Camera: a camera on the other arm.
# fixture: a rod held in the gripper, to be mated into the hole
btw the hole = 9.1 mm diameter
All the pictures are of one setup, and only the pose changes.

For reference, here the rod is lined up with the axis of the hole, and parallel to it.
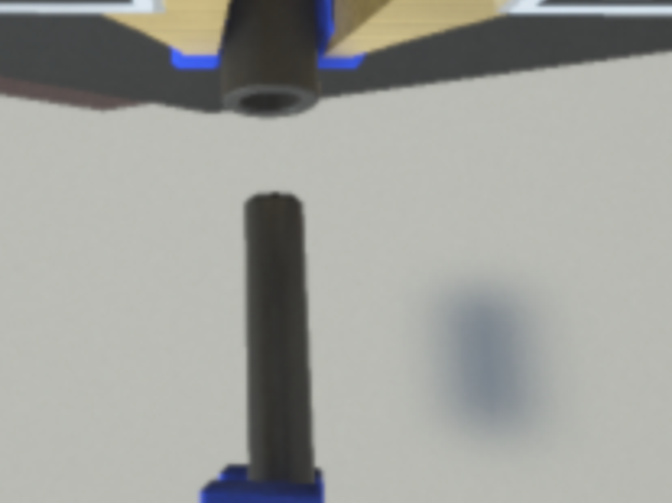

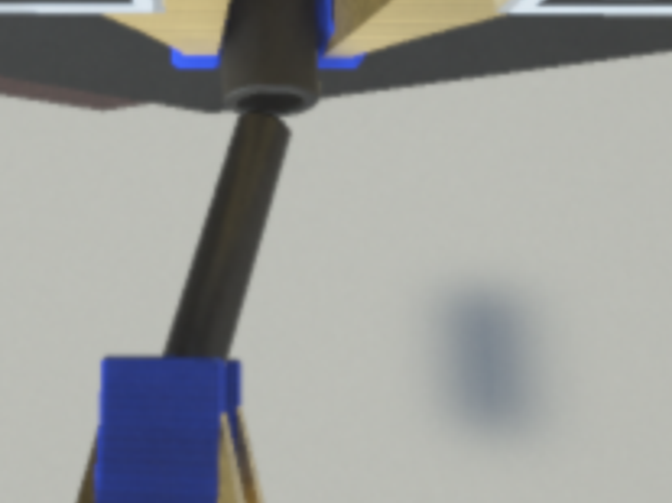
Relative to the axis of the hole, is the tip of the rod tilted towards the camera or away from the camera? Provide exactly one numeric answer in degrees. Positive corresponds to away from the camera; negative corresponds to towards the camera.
7.8
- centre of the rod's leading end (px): (265, 121)
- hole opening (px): (270, 103)
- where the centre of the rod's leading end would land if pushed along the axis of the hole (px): (265, 107)

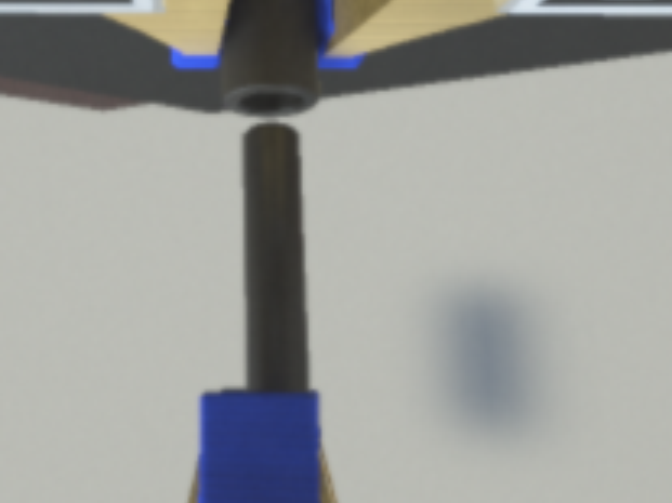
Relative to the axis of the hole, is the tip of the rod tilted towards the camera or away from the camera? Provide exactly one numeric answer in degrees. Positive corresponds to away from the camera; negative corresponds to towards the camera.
0.0
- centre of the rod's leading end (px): (270, 128)
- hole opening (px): (270, 103)
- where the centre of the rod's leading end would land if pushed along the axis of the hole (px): (269, 103)

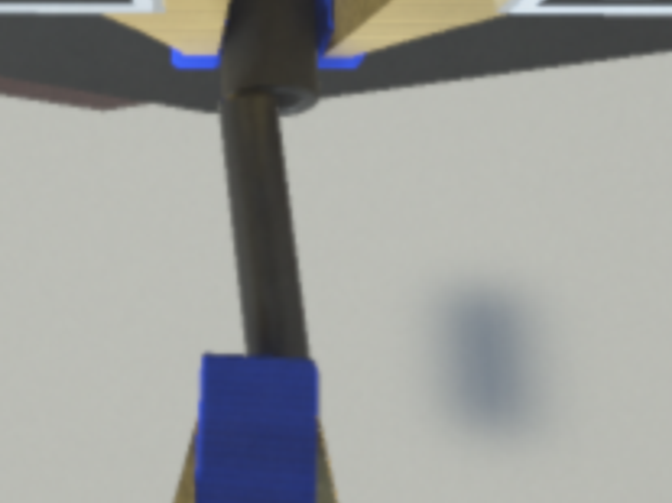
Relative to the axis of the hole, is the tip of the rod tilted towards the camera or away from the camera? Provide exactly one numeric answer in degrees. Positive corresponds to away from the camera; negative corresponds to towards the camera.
-7.2
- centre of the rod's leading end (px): (246, 95)
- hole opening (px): (270, 103)
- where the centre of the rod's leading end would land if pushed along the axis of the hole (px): (246, 91)

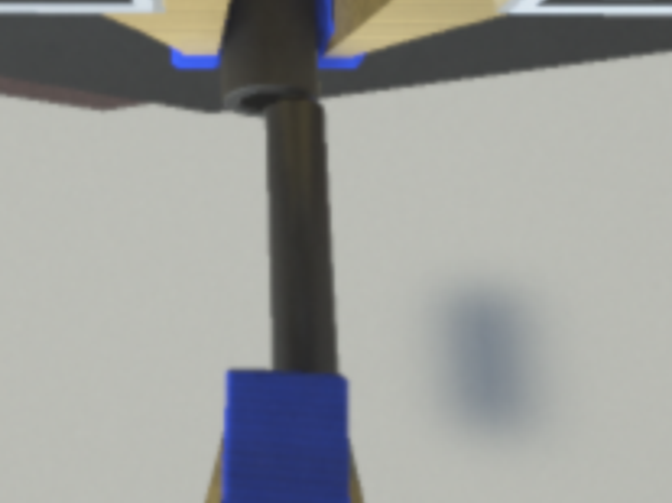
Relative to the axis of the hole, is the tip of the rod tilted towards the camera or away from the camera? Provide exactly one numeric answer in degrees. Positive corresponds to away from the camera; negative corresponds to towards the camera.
0.0
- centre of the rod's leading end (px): (294, 103)
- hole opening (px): (270, 103)
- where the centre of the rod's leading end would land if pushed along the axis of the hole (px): (294, 93)

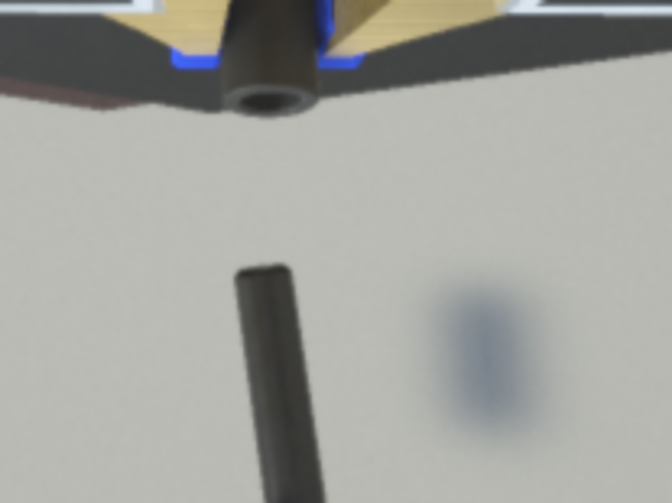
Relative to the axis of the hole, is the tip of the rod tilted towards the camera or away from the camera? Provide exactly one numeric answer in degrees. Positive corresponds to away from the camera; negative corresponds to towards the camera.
-10.8
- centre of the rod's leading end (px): (261, 266)
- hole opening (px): (270, 103)
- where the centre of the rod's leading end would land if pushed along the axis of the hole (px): (258, 110)

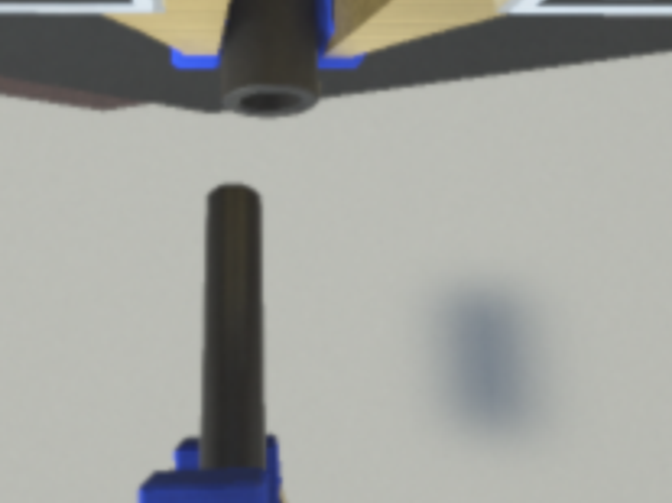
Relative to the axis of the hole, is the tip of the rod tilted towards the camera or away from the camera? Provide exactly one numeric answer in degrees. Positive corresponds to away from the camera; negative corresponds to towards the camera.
10.9
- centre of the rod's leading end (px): (233, 191)
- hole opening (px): (270, 103)
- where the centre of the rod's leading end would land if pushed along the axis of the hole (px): (233, 116)
